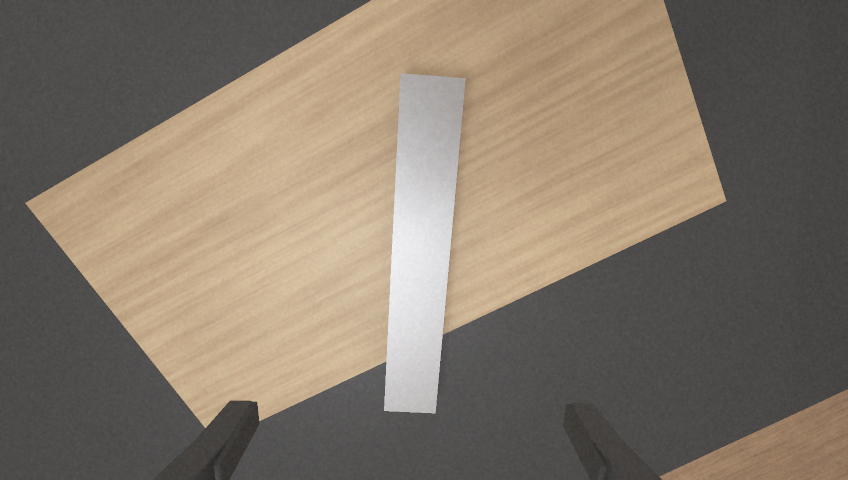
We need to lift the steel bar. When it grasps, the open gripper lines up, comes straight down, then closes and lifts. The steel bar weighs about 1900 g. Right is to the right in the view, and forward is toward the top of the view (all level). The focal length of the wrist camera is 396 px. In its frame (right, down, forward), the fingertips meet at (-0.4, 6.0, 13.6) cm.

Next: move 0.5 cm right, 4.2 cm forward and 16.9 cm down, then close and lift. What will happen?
It swings in the fingers, since they grip too far from its center of mass.

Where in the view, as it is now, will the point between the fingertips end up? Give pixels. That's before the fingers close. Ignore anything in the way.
(421, 204)

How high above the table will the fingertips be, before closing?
1.3 cm

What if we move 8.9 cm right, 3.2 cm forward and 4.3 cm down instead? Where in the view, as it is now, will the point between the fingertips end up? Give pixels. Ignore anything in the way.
(619, 280)

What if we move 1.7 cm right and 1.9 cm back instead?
(461, 458)
